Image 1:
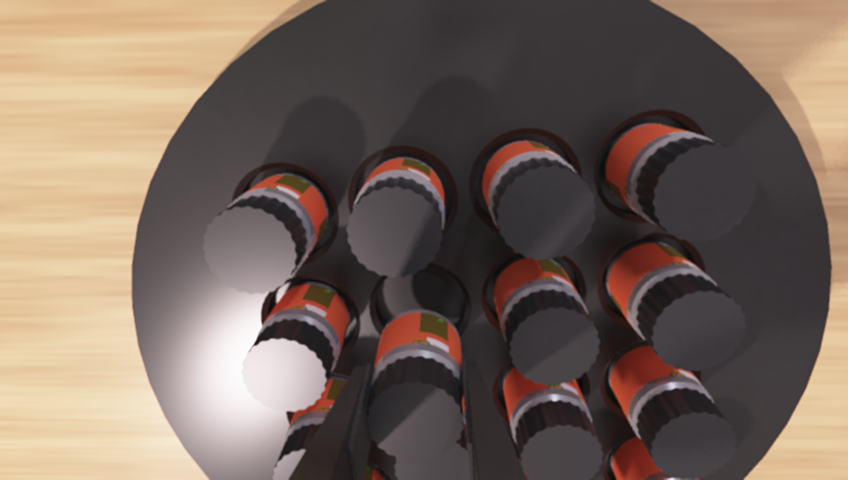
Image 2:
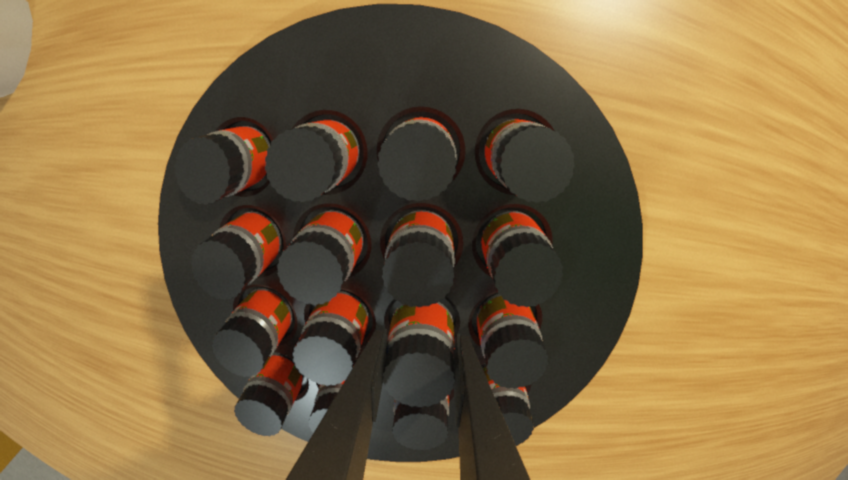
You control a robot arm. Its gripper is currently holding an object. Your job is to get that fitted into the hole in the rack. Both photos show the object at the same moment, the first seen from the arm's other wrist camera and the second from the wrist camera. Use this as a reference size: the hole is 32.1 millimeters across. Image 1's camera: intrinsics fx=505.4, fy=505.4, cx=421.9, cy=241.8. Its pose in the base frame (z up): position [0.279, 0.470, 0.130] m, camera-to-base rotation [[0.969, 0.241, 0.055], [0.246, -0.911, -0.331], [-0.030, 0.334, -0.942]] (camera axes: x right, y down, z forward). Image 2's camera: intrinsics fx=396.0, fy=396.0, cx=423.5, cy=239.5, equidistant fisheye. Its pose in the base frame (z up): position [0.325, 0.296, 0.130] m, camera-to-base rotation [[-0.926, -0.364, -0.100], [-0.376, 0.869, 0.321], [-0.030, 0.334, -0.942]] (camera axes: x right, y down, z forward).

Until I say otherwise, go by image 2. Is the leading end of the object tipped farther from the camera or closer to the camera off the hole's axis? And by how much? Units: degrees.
0.0 degrees

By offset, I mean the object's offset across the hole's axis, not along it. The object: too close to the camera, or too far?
Too close

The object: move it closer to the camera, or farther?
Farther

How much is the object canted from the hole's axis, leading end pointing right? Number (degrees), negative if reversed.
0.0

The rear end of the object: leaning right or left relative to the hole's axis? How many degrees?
0.0 degrees
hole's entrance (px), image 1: (420, 309)
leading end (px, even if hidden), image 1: (420, 342)
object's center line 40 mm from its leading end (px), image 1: (415, 421)
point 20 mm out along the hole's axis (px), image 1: (418, 338)
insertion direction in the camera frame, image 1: [0.03, -0.33, 0.94]
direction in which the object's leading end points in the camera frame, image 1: [0.03, -0.33, 0.94]
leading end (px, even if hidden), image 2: (422, 322)
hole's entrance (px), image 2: (422, 322)
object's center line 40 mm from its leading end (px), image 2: (418, 380)
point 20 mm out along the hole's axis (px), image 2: (420, 347)
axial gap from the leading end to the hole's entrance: 10.7 mm
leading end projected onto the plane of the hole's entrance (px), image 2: (423, 310)
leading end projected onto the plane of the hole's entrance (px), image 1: (421, 326)
